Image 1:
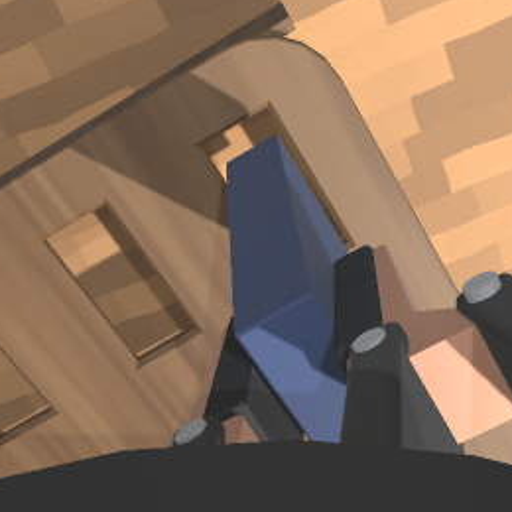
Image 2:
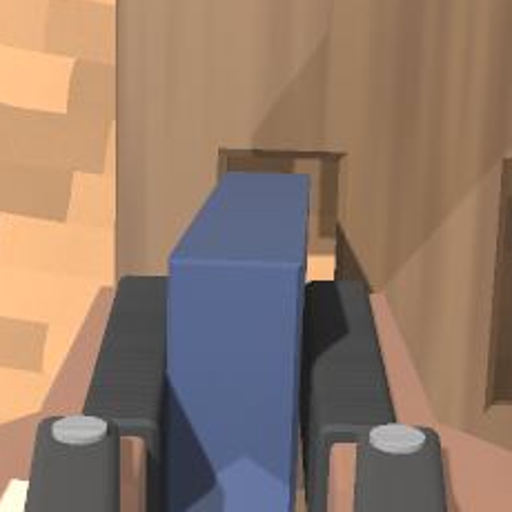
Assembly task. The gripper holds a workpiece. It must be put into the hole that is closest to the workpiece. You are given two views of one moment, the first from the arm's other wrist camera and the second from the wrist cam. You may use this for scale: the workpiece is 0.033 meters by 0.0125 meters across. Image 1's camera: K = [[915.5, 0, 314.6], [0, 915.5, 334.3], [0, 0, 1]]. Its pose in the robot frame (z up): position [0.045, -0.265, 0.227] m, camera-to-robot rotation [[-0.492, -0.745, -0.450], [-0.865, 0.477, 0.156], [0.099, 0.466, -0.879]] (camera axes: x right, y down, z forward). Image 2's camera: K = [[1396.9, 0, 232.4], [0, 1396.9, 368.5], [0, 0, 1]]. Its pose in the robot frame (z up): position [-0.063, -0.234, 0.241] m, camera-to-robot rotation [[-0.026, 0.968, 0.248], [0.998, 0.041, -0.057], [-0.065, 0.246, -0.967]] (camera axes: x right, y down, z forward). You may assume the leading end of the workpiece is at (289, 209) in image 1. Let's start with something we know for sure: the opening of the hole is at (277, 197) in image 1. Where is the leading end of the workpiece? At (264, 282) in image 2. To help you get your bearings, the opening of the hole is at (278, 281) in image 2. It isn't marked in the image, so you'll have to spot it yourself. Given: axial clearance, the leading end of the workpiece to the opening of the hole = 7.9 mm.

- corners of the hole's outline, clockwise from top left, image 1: (200, 148), (267, 108), (349, 244), (286, 279)
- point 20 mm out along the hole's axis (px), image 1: (283, 229)
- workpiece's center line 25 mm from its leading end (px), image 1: (299, 253)
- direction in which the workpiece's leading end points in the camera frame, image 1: [-0.10, -0.47, 0.88]
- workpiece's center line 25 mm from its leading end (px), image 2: (256, 316)
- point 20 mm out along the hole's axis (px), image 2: (273, 307)
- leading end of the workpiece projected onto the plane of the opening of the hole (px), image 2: (266, 273)
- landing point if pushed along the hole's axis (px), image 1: (287, 197)
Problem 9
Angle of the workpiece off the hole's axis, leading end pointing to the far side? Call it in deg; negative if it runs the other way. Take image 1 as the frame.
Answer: -0.4
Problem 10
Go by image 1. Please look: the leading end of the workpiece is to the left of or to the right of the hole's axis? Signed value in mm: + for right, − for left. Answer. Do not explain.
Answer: 2.2
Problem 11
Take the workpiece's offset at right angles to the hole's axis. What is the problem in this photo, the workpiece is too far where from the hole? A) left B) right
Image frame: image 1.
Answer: B
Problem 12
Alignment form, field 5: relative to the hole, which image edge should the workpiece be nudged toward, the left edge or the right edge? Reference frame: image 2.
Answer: Right edge
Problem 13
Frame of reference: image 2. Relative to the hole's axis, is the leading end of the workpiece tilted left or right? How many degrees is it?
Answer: 0.1 deg left
